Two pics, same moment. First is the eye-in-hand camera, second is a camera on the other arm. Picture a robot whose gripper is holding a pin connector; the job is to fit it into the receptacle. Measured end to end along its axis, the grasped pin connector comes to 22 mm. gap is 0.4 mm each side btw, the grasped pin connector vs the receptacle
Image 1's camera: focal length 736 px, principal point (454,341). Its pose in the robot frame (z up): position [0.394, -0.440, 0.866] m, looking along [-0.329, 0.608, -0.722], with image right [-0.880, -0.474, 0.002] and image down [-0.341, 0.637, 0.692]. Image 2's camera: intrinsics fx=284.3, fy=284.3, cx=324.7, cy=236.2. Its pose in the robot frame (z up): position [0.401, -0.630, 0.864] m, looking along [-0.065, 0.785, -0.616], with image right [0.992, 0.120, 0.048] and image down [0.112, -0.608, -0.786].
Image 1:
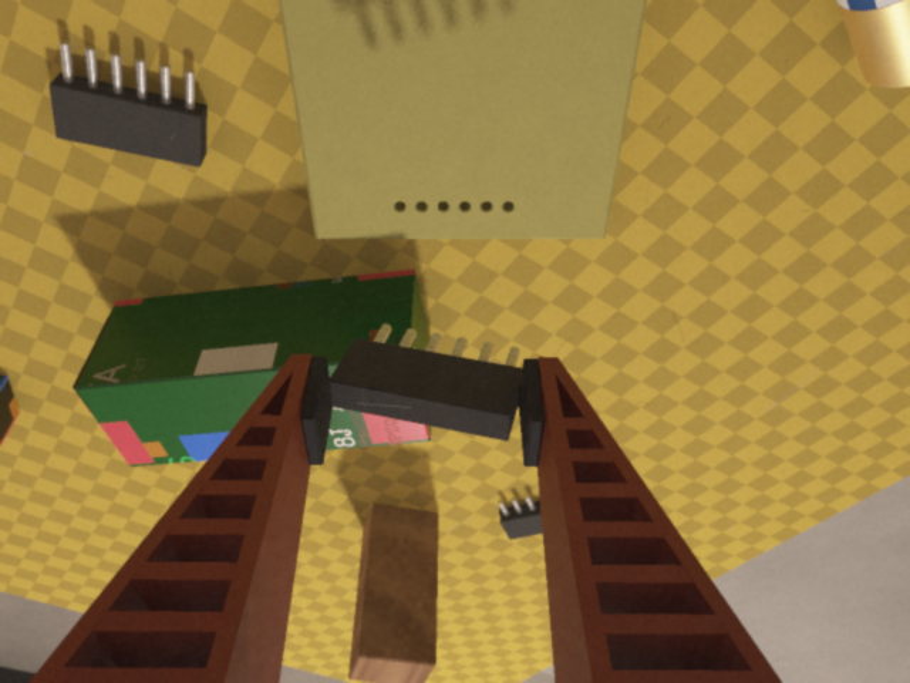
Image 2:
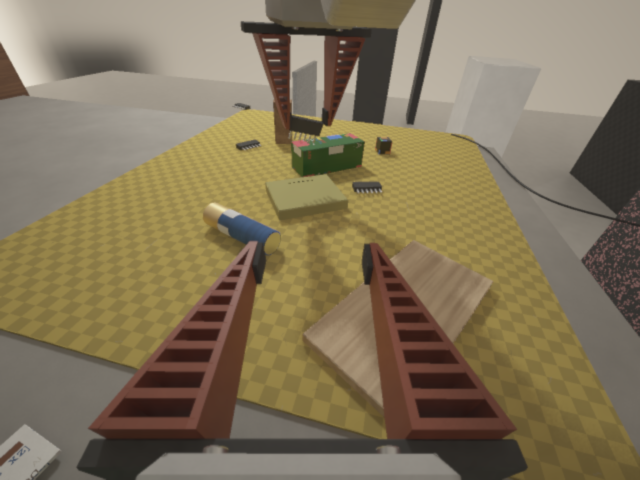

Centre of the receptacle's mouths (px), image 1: (454,206)
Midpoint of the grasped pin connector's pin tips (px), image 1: (449,339)
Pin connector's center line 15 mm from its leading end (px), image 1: (428,387)
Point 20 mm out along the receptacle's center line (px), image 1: (454,258)
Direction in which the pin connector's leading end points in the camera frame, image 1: [0.25, -0.56, 0.79]
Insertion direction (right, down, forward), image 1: [0.00, -0.69, 0.72]
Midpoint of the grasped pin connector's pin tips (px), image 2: (301,140)
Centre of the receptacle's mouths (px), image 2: (301,181)
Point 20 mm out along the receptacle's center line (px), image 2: (301,164)
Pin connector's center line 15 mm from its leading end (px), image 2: (305,126)
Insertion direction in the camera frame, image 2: [-0.05, 0.79, 0.62]
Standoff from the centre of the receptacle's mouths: 44.3 mm
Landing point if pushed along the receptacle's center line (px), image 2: (301,181)
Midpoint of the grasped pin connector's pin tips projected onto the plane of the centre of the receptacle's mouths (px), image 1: (450,209)
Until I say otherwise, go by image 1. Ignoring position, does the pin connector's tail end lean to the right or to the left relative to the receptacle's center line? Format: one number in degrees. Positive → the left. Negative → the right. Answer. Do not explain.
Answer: 14.4
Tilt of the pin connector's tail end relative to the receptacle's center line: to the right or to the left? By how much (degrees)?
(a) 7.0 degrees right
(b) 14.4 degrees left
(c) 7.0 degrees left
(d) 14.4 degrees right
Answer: b
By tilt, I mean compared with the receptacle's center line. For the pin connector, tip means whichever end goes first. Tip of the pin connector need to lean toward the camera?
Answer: Yes
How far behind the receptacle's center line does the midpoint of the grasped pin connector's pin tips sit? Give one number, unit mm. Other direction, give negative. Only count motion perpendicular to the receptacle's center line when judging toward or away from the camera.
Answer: 0.6
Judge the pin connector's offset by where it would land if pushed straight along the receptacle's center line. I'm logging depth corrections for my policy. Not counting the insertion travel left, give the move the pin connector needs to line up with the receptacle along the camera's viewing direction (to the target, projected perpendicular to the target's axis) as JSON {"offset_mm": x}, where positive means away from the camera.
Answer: {"offset_mm": -0.6}
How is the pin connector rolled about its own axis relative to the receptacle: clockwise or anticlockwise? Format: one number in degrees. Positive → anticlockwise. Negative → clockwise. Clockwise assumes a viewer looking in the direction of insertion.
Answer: -0.8
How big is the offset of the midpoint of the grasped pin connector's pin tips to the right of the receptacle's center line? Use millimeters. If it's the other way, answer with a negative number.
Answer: -0.9
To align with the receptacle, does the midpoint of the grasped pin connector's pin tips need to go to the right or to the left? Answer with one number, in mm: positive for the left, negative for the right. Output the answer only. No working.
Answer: -0.9
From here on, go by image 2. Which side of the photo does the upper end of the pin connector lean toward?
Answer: The right.
